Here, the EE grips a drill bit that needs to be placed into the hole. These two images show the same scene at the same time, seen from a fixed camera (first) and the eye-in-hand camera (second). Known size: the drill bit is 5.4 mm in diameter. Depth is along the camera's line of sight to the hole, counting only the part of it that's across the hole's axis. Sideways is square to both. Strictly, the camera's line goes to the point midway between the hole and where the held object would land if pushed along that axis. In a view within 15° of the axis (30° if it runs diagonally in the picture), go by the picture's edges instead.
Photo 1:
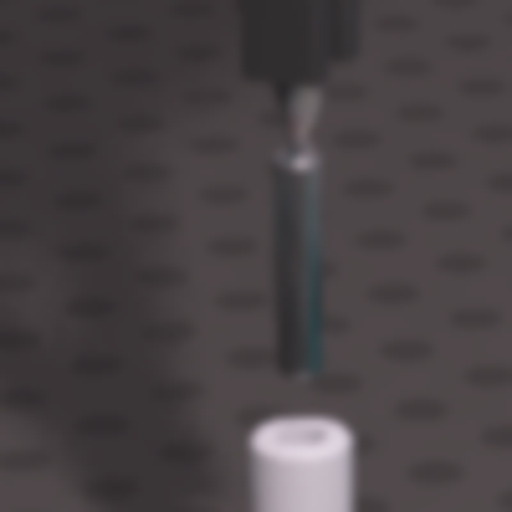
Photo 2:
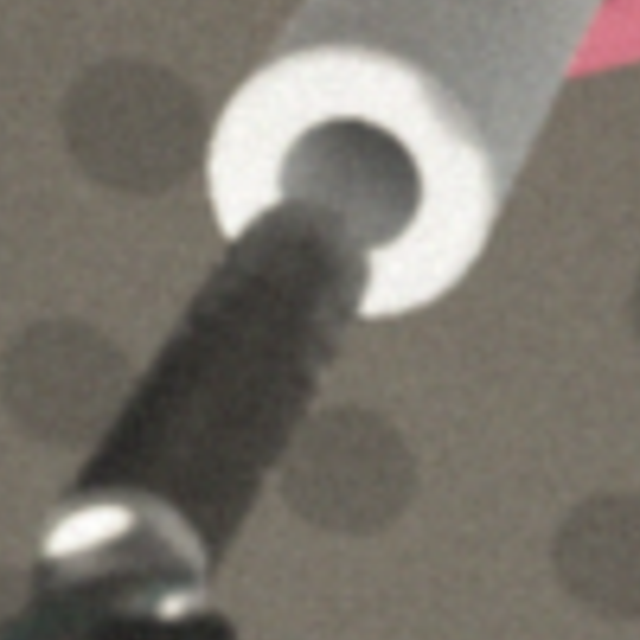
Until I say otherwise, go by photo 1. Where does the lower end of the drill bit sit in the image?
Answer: (300,371)
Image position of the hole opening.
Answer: (300,436)
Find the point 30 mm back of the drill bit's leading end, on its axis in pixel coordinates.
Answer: (297,121)
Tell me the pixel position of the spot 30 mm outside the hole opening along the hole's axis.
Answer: (297,188)
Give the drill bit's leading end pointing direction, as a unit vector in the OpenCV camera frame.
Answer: [-0.02, 0.96, 0.29]
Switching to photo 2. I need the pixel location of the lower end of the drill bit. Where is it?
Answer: (304,260)
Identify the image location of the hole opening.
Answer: (350,185)
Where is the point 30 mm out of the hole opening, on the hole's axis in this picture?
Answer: (148,518)
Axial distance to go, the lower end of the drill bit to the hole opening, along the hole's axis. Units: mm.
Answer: 8 mm
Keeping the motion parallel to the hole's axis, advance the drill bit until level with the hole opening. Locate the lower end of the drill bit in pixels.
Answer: (350,185)
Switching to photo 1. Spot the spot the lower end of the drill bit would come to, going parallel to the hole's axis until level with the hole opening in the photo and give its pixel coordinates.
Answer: (300,436)
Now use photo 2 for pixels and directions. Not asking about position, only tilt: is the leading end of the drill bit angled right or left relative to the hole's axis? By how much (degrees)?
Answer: 0 degrees
